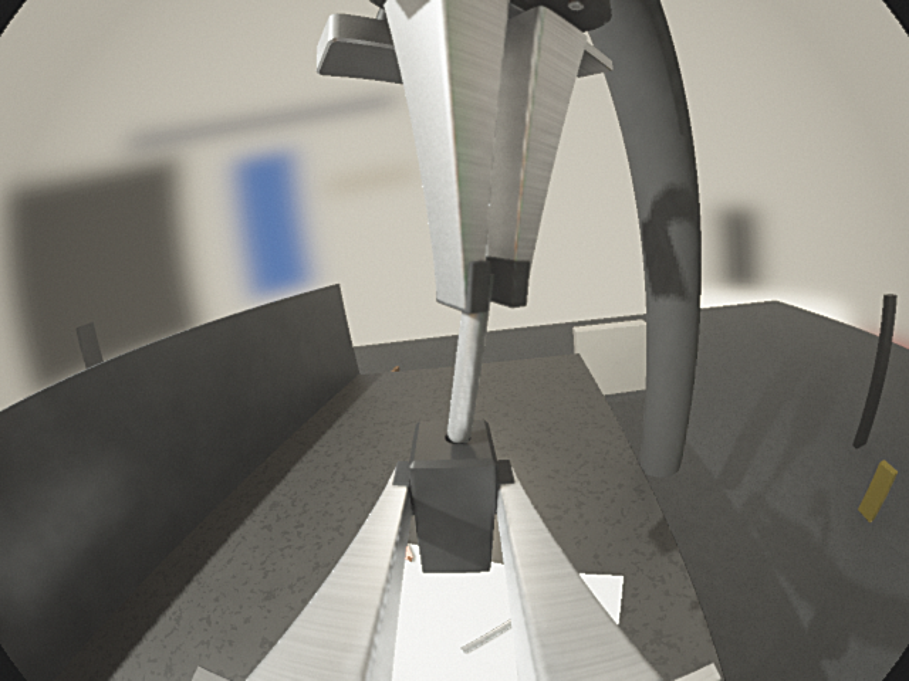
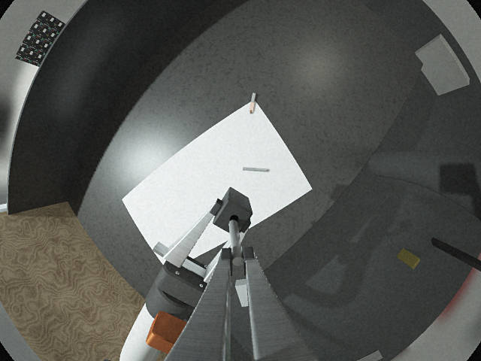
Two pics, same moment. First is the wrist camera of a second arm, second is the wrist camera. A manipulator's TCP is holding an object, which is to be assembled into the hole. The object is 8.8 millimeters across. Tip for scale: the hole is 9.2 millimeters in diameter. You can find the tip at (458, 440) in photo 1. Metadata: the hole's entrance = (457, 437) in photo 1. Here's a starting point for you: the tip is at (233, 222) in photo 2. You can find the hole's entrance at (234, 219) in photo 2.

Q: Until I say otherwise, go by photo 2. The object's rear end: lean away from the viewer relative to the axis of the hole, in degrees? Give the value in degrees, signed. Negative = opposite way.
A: 7
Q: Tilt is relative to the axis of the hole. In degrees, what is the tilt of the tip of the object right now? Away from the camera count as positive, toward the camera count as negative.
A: -7°
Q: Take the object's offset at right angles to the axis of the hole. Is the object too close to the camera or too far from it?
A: Too far
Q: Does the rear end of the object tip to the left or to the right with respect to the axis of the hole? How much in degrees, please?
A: 5 deg right
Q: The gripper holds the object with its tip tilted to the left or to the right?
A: The tip is tilted to the left.
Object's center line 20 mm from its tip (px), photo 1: (464, 393)
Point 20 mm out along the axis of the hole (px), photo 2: (234, 227)
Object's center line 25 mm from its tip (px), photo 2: (234, 235)
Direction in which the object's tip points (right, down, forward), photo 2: [-0.10, -0.27, 0.96]
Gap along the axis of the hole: 0.03 cm
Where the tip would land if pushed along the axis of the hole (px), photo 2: (233, 222)
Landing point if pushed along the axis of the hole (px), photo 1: (458, 441)
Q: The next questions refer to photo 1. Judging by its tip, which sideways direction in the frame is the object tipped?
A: Left
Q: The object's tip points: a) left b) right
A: a
